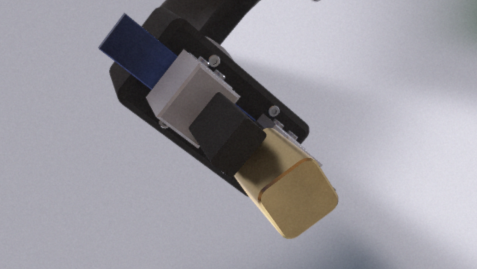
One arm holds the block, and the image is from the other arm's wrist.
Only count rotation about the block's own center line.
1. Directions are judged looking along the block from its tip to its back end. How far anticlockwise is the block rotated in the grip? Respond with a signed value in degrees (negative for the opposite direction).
-15
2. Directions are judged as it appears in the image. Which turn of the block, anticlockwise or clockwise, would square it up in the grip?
Anticlockwise
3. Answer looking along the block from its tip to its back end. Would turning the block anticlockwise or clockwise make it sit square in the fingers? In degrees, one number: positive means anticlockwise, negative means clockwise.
15
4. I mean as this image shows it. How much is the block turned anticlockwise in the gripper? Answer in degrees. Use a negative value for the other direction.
-15
